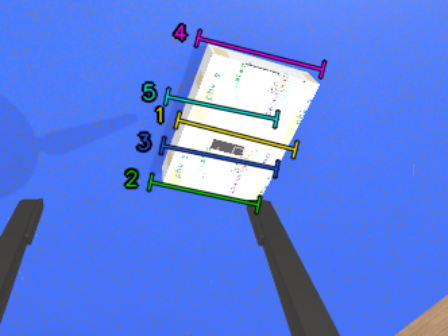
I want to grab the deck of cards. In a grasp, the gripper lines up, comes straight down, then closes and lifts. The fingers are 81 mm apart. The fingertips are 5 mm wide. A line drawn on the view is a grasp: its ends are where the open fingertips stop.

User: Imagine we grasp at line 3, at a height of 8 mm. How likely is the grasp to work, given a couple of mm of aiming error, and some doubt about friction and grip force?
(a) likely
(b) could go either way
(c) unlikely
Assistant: a
